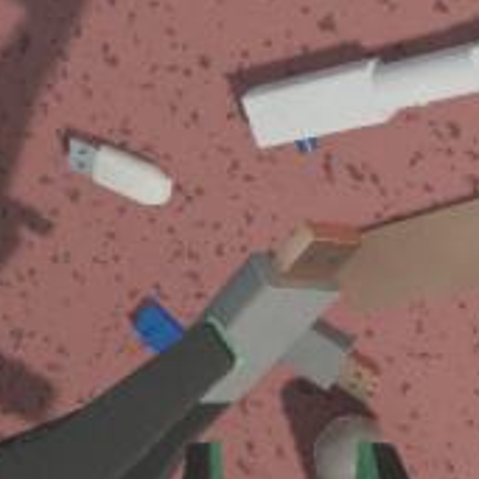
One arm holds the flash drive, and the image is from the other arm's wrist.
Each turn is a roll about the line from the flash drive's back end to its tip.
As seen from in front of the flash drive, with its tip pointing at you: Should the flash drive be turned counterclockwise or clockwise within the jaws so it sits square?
Counterclockwise
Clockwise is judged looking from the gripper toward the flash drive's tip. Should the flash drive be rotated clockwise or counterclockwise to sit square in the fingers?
Clockwise
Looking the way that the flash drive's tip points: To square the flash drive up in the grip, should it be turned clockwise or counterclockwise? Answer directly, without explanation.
Clockwise
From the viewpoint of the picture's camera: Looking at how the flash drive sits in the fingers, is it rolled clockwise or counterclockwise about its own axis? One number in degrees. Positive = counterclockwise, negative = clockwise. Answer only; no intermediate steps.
-23
